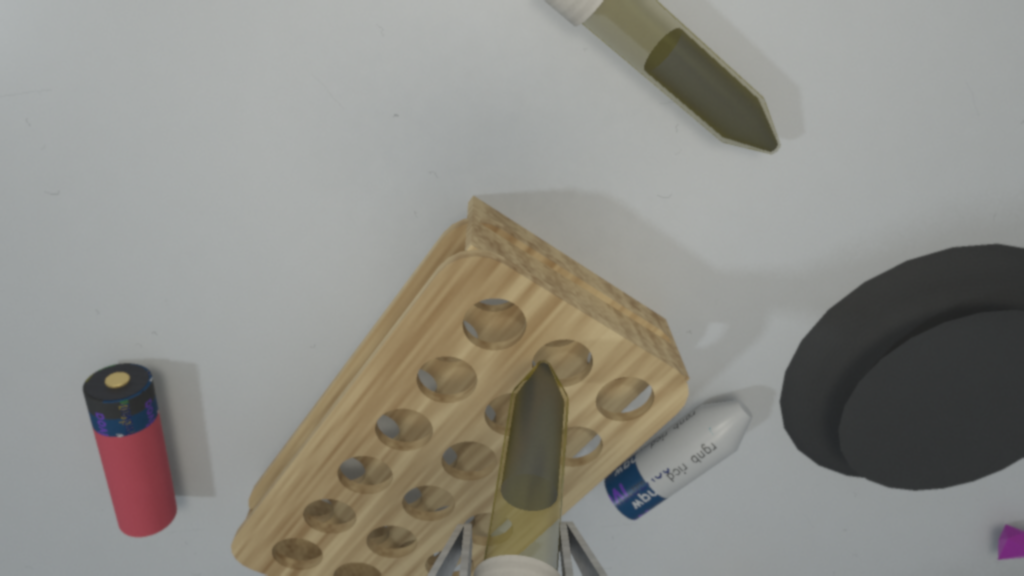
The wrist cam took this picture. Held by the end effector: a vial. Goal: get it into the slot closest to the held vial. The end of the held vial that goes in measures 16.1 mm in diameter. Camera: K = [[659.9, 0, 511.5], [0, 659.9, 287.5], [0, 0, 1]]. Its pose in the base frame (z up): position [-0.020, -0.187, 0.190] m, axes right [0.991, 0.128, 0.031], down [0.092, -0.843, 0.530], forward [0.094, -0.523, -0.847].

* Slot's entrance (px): [562, 363]
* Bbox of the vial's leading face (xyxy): [537, 360, 550, 370]
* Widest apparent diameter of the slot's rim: 61 px
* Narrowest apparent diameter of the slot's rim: 48 px
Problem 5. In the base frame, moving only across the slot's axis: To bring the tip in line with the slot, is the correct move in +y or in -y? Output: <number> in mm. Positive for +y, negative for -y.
0
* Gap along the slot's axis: 2 mm
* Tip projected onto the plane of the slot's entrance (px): [543, 361]
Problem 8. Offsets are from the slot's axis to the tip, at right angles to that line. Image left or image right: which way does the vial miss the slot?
Image left
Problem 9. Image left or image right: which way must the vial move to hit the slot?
Image right
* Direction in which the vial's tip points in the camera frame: [0.12, -0.57, 0.81]
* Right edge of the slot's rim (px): [592, 360]
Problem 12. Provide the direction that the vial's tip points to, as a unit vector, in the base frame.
[0.14, 0.07, -0.99]
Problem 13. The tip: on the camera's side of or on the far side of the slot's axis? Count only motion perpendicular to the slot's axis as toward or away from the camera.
Camera's side
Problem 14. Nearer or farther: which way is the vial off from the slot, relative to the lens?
Nearer
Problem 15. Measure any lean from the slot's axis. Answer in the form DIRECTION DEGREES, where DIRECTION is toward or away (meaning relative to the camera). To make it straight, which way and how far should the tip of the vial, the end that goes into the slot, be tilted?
away 1.9
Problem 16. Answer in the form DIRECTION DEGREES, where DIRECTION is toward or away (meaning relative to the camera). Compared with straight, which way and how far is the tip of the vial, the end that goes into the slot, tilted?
toward 1.9
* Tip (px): [543, 365]
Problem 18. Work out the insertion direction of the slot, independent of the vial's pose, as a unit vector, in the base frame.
[0.00, 0.00, -1.00]
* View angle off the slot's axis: 39.1°
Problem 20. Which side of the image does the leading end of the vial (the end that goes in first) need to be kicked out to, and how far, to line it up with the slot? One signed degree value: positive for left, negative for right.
8.8°
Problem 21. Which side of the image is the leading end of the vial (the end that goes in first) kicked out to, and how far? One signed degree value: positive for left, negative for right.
-8.8°
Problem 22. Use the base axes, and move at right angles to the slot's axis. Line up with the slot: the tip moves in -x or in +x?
+x
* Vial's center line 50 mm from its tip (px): [527, 508]
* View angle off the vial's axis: 41.9°
